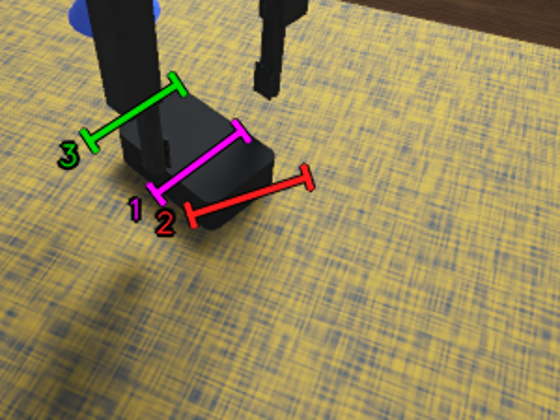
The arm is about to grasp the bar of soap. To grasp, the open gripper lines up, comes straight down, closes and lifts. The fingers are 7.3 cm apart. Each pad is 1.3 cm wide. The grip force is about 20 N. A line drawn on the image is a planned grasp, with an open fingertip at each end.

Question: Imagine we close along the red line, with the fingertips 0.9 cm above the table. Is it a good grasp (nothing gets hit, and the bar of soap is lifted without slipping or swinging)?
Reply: No.
